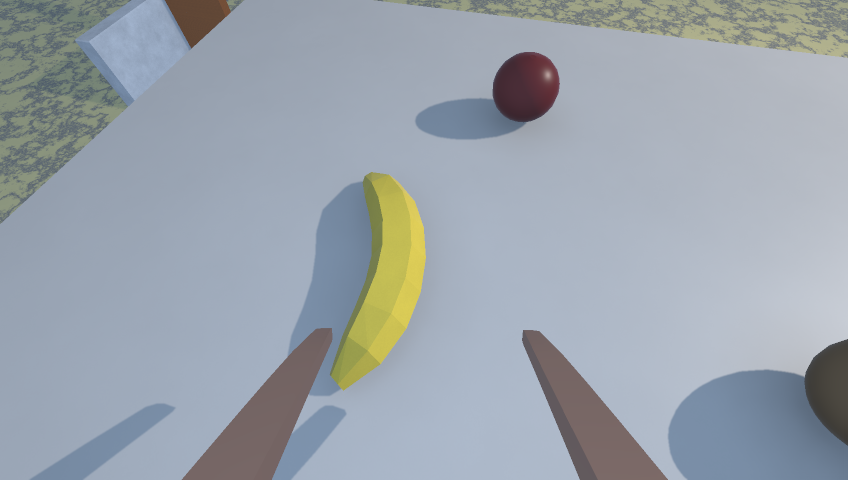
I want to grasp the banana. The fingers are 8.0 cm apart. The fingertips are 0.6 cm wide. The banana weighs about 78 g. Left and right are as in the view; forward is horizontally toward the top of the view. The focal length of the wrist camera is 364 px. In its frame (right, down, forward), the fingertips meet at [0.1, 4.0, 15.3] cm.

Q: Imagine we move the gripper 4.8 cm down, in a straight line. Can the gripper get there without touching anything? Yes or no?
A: No

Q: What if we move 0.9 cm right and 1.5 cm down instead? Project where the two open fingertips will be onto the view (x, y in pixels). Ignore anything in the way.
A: [358, 344] and [534, 345]

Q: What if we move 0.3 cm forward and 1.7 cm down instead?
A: [340, 339] and [513, 341]
